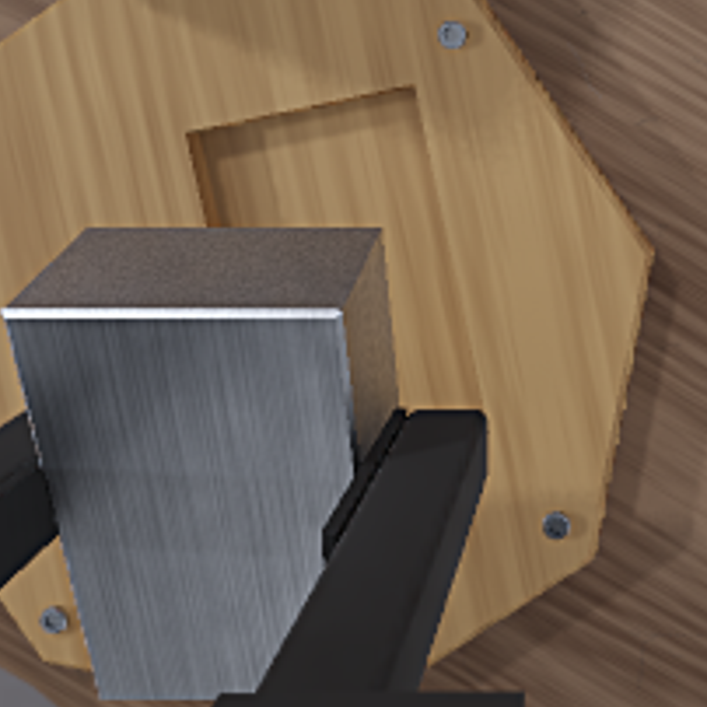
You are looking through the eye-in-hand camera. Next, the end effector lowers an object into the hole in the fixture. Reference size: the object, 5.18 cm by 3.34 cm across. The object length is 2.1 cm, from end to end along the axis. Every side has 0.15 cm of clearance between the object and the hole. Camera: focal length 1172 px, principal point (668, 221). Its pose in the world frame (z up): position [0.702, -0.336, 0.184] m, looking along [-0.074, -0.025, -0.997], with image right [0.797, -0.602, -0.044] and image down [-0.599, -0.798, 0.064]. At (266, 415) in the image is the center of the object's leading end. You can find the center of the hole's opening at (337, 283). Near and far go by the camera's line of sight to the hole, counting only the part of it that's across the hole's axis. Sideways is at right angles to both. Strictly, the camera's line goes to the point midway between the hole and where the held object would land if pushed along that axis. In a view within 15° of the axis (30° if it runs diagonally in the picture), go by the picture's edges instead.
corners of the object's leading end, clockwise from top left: (96, 229), (378, 230), (413, 575), (168, 576)
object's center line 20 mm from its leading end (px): (212, 519)
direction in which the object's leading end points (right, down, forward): [-0.02, -0.41, 0.91]
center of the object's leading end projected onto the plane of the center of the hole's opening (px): (357, 361)
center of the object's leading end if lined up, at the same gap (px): (241, 317)

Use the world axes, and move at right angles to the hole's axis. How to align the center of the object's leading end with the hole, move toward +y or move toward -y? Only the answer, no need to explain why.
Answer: +y

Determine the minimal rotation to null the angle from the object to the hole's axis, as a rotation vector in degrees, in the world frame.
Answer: [-19, 10, 0]

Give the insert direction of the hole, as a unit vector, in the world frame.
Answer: [0.00, 0.00, -1.00]

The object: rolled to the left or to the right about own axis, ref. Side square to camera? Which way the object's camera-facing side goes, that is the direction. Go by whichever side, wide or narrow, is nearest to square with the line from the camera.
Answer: left

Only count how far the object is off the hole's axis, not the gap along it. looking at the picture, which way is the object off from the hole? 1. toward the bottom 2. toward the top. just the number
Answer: 1

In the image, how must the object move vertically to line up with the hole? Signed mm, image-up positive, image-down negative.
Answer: +12.2 mm

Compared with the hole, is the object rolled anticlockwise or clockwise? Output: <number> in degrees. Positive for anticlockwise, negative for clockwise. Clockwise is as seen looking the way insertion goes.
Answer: -12.5

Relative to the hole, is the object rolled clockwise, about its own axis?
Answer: yes

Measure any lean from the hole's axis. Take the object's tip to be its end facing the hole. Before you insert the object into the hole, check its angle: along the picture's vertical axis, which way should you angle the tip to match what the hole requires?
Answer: Down

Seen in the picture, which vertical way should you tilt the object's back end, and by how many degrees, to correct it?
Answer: Up, 20.2°
